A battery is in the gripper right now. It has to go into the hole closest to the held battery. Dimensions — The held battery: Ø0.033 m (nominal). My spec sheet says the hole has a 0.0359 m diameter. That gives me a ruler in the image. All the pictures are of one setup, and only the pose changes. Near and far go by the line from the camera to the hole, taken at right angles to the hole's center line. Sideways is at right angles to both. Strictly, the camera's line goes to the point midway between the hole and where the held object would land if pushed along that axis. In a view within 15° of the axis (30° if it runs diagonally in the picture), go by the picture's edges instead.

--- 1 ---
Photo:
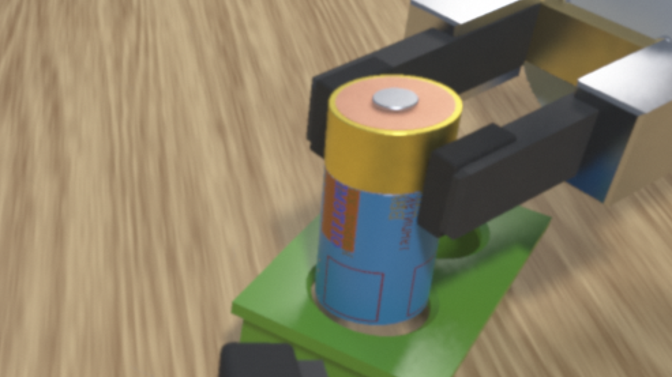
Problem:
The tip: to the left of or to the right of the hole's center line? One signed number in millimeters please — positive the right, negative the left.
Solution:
-0.4

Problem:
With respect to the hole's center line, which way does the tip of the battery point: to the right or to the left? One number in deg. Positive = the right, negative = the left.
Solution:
7

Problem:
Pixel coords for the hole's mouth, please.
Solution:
(372, 291)

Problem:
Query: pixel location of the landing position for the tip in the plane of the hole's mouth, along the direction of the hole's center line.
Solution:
(369, 295)

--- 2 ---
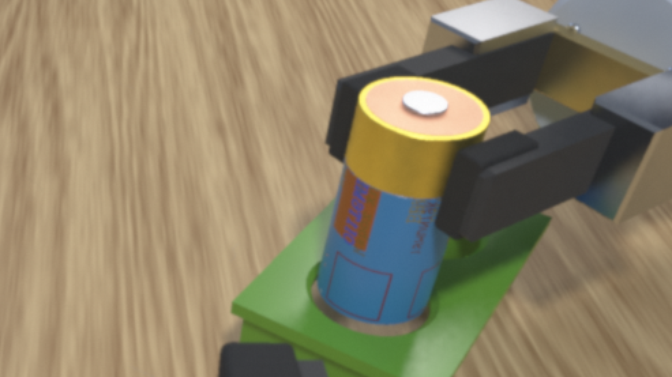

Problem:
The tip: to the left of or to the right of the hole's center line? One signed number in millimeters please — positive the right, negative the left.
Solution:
-0.3

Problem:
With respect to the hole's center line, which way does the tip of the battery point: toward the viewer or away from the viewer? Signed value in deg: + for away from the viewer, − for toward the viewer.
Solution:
0

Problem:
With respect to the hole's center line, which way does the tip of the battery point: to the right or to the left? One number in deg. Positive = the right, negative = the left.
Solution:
0

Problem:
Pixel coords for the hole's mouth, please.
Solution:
(372, 291)

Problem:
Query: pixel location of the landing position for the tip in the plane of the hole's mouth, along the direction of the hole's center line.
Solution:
(371, 291)

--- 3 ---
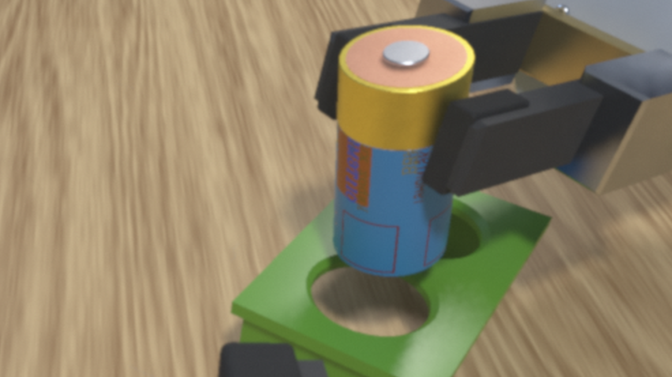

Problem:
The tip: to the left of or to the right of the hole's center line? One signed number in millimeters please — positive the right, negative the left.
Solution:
0.6

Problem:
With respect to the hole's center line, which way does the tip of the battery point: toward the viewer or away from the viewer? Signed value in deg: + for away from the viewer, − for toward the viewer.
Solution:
6

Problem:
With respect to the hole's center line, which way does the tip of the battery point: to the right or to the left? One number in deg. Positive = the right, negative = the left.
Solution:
8

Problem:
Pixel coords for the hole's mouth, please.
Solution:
(372, 291)

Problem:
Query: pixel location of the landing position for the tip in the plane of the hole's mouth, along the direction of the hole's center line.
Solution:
(380, 270)

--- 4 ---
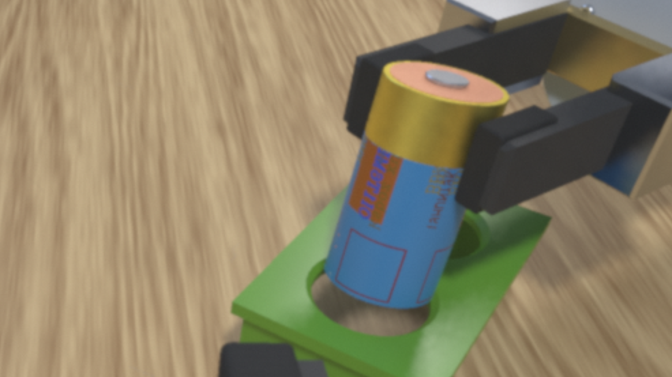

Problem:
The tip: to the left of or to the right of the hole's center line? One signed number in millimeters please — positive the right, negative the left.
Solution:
0.8

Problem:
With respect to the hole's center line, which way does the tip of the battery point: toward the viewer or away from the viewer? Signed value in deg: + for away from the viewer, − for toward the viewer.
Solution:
-10

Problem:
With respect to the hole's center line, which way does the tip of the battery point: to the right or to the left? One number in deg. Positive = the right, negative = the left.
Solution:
-3

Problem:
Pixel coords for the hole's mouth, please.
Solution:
(372, 291)

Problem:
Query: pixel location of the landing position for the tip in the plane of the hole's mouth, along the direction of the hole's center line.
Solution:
(375, 288)

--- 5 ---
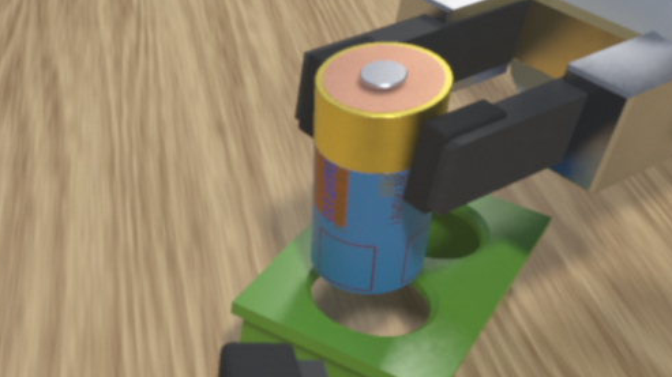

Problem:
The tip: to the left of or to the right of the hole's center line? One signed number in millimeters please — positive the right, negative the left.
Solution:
-4.3

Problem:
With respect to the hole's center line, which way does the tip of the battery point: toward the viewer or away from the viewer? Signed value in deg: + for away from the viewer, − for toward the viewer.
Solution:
8

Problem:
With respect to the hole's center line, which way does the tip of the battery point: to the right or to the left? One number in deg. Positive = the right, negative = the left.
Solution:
7

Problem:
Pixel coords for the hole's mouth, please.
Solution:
(372, 291)

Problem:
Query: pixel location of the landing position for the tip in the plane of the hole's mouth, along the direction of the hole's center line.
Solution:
(359, 280)

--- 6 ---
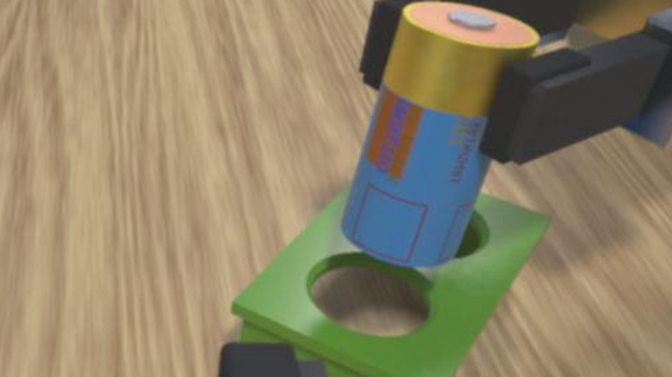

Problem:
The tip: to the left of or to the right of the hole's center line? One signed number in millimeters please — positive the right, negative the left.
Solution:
2.6

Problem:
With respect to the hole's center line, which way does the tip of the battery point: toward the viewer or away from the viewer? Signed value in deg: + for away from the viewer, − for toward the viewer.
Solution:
-7

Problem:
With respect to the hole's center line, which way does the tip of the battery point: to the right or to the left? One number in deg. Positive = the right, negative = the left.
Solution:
-2

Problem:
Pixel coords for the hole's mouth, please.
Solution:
(372, 291)

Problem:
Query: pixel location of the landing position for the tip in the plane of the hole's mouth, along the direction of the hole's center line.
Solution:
(380, 294)

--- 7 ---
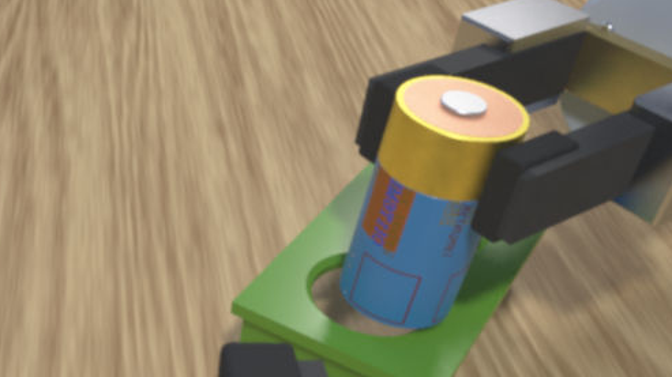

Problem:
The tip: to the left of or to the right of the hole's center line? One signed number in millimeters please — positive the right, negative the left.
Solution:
6.3

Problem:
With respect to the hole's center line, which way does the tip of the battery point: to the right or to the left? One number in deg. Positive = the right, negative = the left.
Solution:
-3

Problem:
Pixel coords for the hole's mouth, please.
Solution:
(372, 291)

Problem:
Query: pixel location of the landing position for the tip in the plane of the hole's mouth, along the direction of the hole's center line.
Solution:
(392, 300)

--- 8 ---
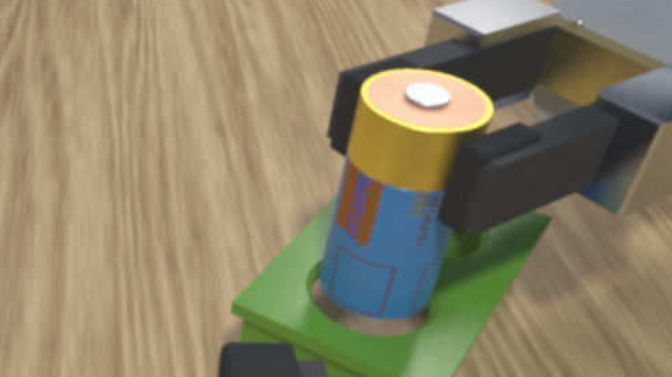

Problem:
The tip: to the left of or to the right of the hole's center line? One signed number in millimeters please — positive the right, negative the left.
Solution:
0.0

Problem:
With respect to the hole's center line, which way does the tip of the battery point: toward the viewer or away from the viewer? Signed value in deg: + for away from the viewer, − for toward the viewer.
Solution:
0

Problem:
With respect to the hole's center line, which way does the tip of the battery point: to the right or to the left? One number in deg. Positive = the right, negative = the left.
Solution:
0

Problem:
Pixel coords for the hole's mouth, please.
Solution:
(372, 291)

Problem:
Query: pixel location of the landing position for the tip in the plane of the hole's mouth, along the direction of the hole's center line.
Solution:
(372, 291)
